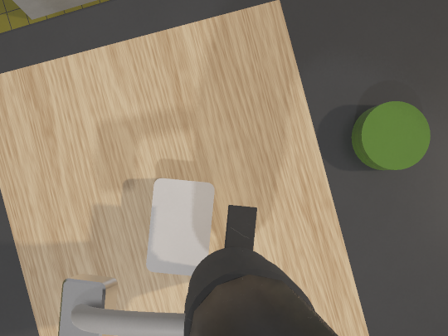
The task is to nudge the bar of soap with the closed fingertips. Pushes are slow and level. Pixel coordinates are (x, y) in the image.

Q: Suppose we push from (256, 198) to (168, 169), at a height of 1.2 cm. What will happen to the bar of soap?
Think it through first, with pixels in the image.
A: In the image, it goes mostly left.
The center of mass is at (180, 226).
The push's line passes above the center of mass.
Pushing left, above the center of mass, turns it counterclockwise.
Answer: It slides, and turns counterclockwise by about 35° (seen from above).
